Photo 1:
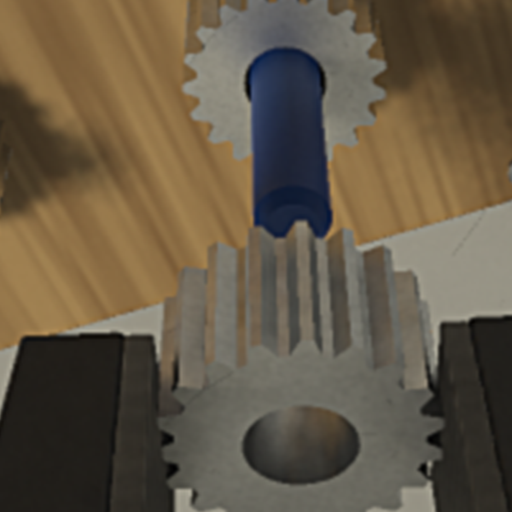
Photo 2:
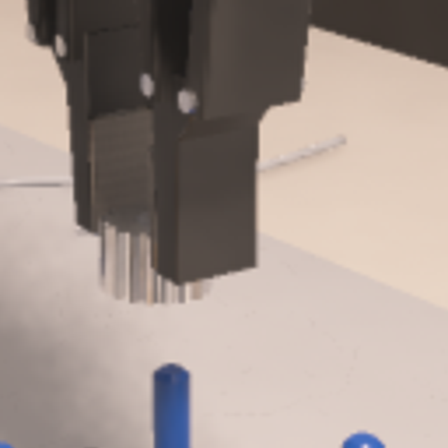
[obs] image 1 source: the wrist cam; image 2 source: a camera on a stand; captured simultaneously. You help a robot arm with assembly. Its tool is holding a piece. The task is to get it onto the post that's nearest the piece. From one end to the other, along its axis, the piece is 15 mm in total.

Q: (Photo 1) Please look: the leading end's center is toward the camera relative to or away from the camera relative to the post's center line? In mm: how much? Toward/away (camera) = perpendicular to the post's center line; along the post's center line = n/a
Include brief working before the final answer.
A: Photo 1: leading end at [296, 327], post at [293, 226]
Photo 2: leading end at [156, 285], post at [171, 369]
Let g be the gap along the axis, d the offset away from photo 1's camera, and s the offset to the right in photo 1
s ≈ -0.2 mm
In photo 1 it looks 9.3 mm out along the axis: 0.59 g + 0.8 d = 9.3
In photo 2 it looks 17.9 mm out along the axis: 0.92 g + 0.2 d + 0.34 s = 17.9
Solving: g = 20.2 mm, d = -3.3 mm
Final answer: Toward, 3.3 mm
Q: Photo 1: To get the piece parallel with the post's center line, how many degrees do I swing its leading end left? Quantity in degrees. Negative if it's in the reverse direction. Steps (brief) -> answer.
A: Leading end at [296, 327]
10 mm back along its center line: [299, 405]
If it were straight, that would be at [300, 402]
The difference has a component of 1.1 px left
At about 11.44 px/mm, that's 1.1 / 11.44 = 0.1 mm
Its rear end leans asin(0.1 / 10) = 1° that way, so its leading end points right
Final answer: 1
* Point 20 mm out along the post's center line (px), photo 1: [300, 352]
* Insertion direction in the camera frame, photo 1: [-0.09, -0.70, 0.71]
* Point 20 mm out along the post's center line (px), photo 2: [169, 283]
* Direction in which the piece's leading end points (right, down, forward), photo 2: [-0.01, 0.97, 0.23]
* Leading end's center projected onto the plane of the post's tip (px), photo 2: [158, 372]
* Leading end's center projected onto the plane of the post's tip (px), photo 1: [289, 199]
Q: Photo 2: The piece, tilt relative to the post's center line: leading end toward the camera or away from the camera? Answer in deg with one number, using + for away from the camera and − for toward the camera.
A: 0
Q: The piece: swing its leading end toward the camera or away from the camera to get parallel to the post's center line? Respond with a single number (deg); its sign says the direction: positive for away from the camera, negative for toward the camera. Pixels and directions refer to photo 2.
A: 0
